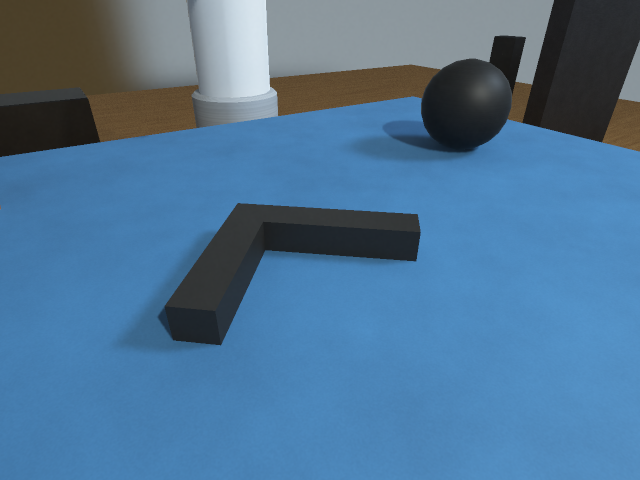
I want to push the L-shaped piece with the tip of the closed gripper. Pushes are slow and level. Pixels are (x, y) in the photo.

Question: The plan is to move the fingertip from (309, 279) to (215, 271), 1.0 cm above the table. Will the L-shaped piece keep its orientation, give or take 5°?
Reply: No
